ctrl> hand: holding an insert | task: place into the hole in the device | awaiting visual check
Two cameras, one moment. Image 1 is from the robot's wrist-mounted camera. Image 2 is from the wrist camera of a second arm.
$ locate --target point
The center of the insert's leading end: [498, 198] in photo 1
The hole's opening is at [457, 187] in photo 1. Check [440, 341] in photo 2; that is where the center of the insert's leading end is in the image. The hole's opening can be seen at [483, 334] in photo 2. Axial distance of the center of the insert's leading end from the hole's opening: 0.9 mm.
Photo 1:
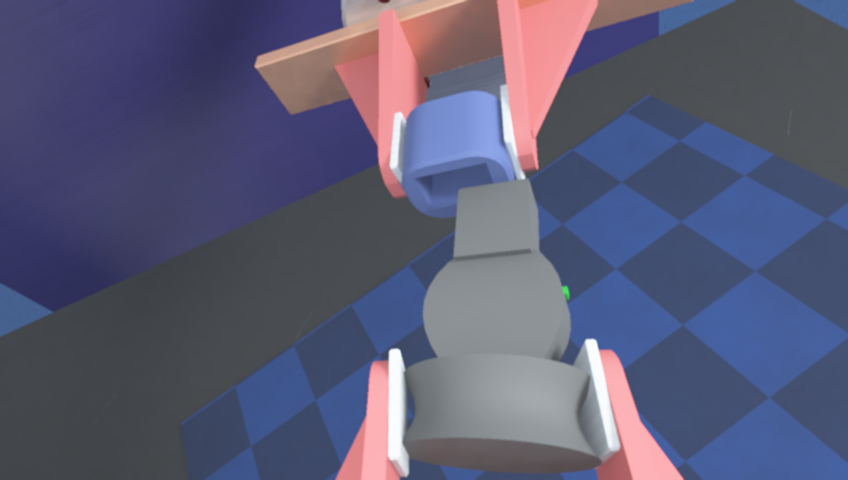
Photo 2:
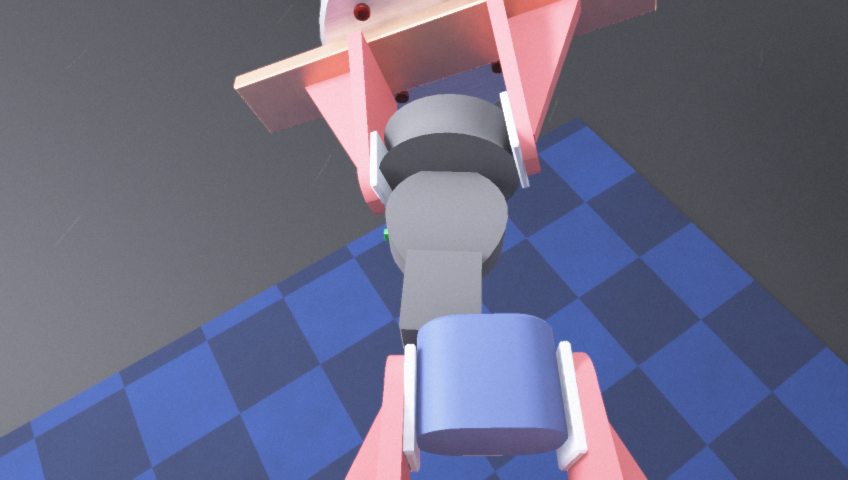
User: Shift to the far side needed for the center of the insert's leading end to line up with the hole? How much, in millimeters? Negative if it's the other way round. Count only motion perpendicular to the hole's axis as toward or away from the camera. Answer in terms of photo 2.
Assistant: -5.3
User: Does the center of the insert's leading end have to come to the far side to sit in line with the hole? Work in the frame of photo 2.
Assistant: No
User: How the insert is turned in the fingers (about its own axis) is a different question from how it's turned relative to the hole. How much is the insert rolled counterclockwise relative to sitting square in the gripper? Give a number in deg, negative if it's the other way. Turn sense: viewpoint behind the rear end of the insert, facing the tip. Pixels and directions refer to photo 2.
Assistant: 17
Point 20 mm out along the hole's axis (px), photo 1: [457, 261]
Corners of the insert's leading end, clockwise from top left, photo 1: [460, 188], [527, 178], [535, 207], [473, 215]
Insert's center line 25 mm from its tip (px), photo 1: [497, 293]
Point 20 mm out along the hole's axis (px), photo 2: [477, 248]
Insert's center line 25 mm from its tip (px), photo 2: [445, 241]
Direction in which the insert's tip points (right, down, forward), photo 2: [-0.07, 0.84, -0.54]
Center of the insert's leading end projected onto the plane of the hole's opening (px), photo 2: [440, 346]
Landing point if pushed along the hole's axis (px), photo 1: [498, 194]
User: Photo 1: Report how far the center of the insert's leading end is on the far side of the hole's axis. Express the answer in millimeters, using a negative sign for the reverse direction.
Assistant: 3.5
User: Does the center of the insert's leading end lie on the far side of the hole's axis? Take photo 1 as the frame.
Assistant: Yes
